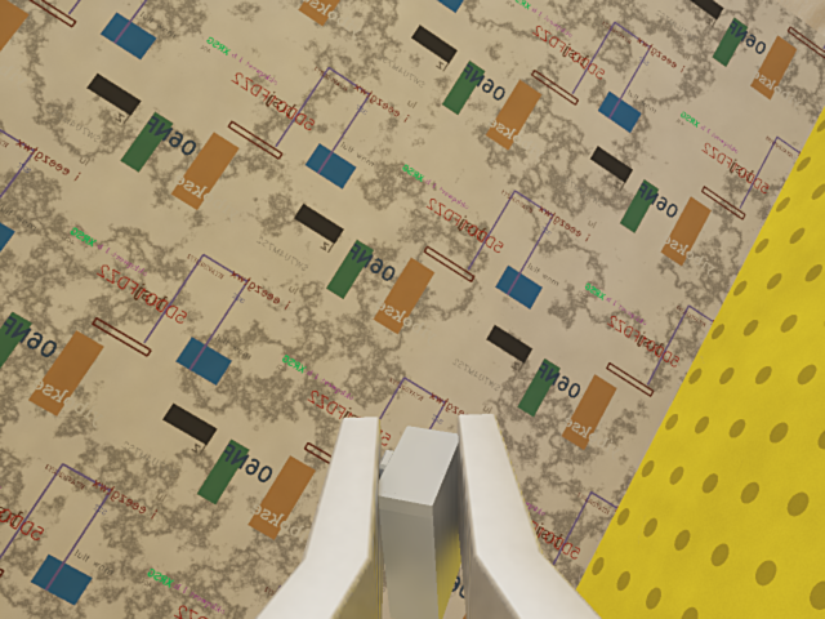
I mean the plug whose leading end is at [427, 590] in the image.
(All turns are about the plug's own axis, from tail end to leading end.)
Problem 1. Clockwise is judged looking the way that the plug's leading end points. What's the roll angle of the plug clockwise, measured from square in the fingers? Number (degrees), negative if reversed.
19
